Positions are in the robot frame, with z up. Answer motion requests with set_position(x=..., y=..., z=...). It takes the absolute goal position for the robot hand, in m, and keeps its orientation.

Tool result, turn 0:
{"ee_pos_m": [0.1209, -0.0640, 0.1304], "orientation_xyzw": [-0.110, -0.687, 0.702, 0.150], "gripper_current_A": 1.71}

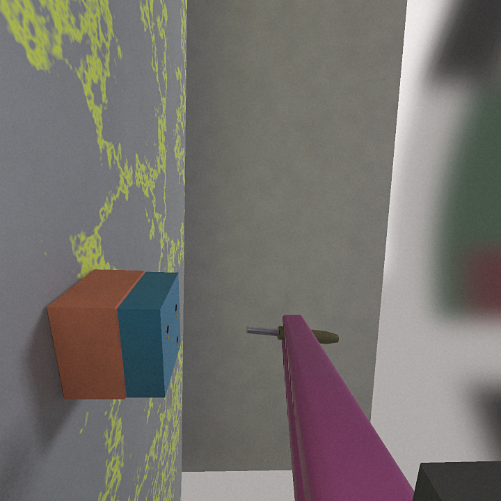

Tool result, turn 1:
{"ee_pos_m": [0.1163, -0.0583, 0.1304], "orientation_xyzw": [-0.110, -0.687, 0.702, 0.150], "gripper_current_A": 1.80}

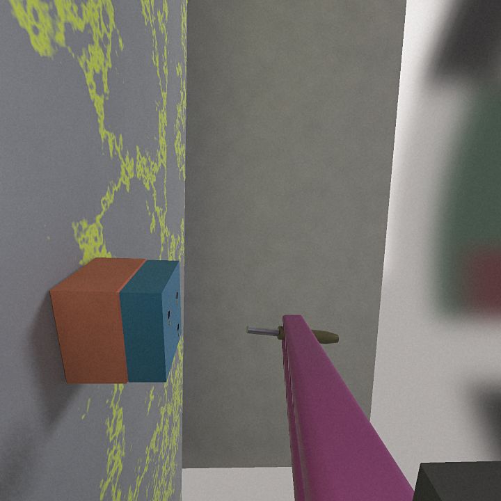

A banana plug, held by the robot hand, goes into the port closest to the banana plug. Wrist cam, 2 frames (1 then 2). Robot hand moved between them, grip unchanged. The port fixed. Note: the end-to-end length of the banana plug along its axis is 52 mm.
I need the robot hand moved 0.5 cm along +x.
set_position(x=0.1213, y=-0.0583, z=0.1304)
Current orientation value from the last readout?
[-0.110, -0.687, 0.702, 0.150]
